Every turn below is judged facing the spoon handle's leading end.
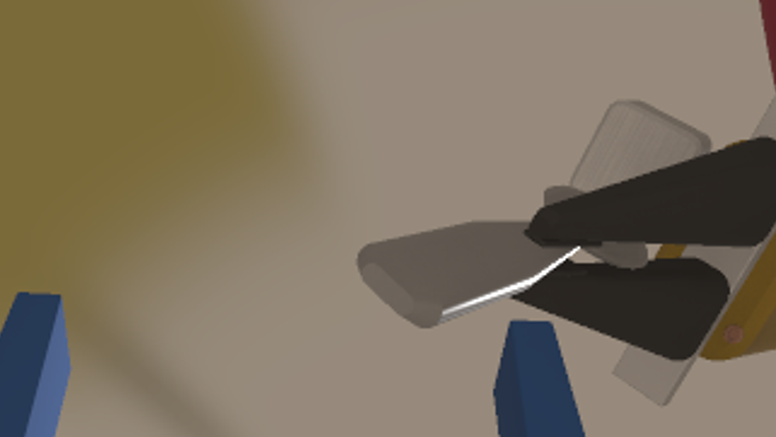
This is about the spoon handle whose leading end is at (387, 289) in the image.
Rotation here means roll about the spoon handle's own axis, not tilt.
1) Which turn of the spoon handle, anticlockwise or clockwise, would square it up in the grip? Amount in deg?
12° anticlockwise

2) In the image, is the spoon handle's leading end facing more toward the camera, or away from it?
toward
